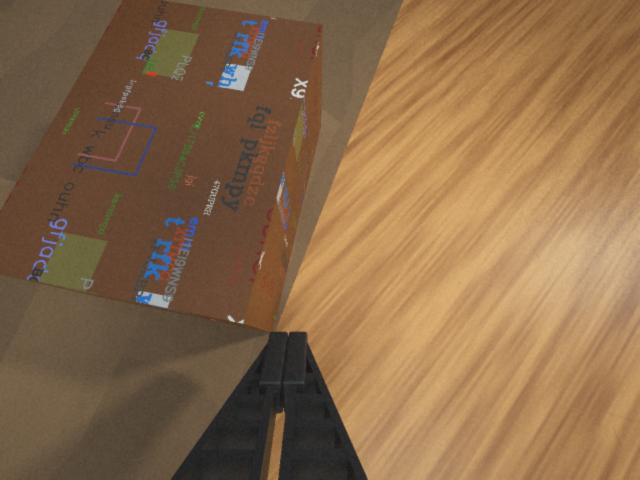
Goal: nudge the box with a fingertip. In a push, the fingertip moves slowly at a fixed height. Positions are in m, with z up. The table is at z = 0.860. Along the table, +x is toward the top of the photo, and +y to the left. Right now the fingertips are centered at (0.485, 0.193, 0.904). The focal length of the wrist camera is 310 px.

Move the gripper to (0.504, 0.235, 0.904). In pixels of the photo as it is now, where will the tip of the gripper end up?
(180, 292)

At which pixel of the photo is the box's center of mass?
(203, 173)

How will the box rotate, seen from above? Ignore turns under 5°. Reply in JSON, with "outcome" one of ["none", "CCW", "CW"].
{"outcome": "CW"}

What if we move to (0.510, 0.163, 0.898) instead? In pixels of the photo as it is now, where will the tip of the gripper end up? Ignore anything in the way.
(368, 277)

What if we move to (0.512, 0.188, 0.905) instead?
(305, 271)

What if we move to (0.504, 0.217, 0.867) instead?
(247, 304)

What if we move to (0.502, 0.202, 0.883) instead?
(273, 302)

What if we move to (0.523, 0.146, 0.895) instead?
(404, 251)

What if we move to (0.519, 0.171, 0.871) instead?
(342, 271)

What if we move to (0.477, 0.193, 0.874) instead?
(294, 364)
